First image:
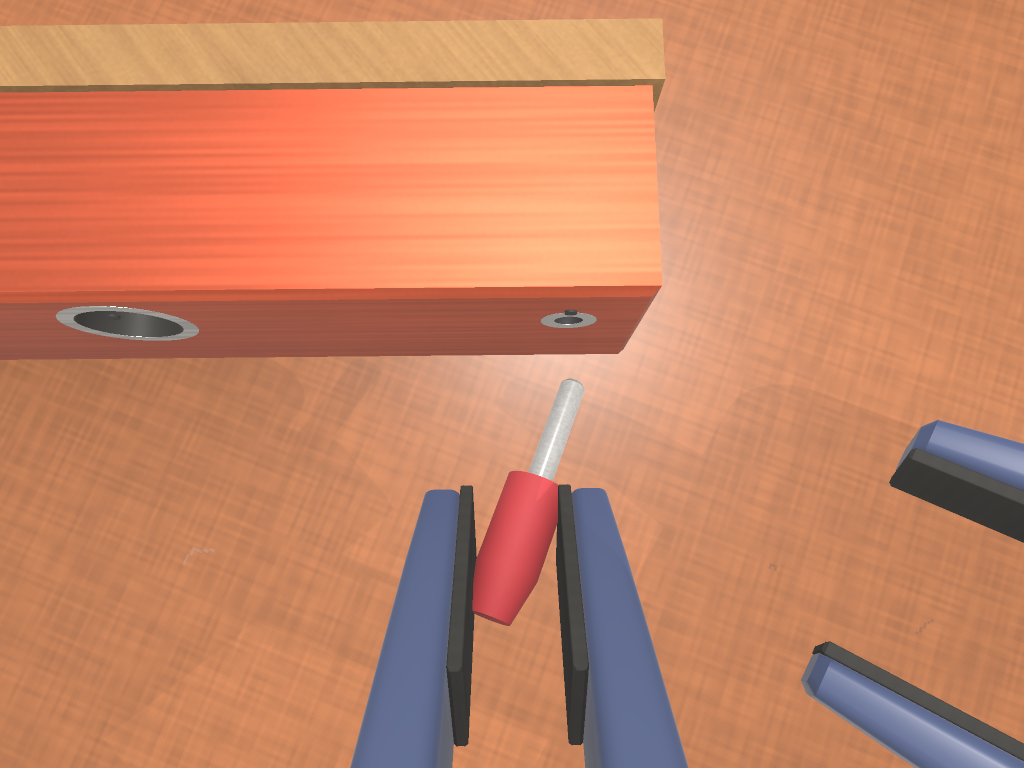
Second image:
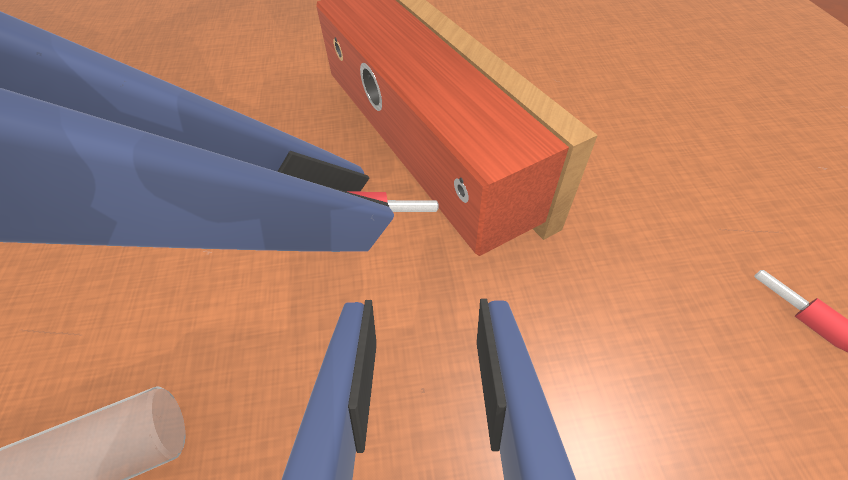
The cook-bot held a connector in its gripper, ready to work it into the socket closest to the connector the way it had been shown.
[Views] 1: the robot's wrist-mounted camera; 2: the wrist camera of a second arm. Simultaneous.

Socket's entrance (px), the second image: (461, 190)
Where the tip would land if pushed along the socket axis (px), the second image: (462, 194)
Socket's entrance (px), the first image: (568, 320)
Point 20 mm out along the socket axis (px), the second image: (411, 213)
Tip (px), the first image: (574, 382)
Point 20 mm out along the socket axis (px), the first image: (571, 442)
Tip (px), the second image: (437, 206)
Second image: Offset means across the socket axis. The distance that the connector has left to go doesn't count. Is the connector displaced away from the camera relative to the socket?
Yes
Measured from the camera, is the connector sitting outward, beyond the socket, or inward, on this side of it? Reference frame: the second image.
Outward
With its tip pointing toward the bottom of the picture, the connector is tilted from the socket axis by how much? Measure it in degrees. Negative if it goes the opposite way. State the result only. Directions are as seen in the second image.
24
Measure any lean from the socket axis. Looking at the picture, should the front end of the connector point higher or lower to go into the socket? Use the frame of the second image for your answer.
higher
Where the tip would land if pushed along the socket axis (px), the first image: (572, 322)
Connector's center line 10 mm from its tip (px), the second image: (408, 206)
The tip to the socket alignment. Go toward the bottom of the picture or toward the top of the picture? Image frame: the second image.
Up
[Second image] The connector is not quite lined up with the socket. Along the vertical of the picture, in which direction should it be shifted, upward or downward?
Upward
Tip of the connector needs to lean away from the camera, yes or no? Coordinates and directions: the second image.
Yes
